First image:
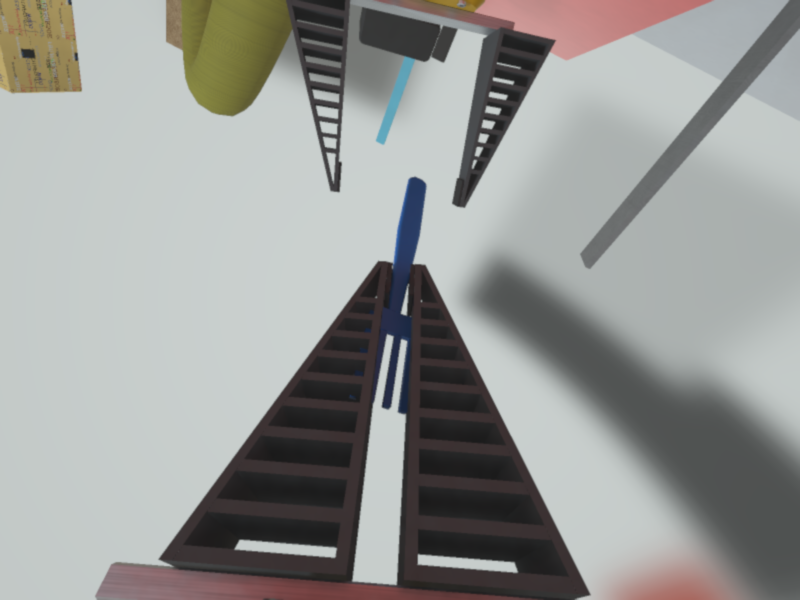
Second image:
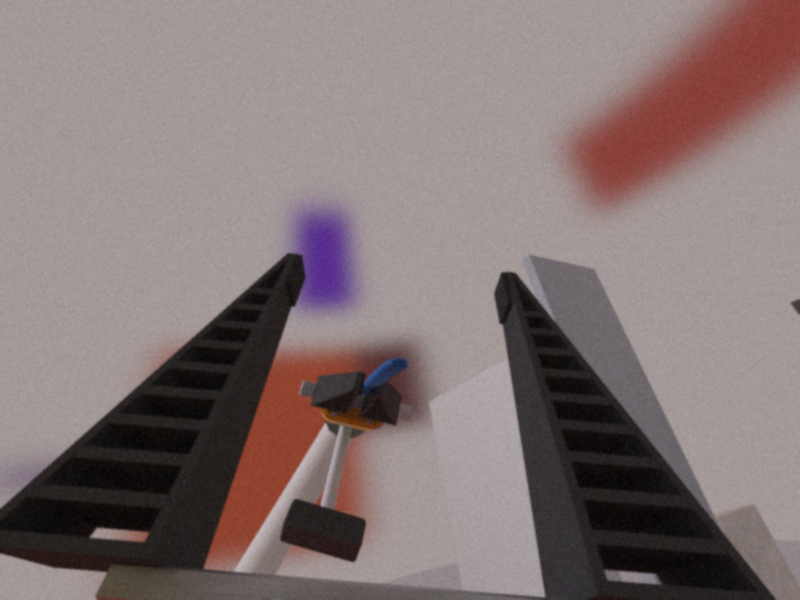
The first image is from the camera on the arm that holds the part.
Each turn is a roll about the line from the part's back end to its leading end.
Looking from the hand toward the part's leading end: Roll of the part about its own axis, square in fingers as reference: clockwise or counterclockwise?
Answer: Clockwise
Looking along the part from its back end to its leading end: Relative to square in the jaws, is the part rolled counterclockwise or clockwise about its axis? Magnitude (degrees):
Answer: 18 degrees clockwise
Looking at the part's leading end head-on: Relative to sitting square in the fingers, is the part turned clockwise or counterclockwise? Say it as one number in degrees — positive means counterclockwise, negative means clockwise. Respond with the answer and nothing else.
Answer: 18
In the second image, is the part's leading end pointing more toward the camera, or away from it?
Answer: Toward
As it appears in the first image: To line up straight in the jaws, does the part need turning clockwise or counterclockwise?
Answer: Counterclockwise
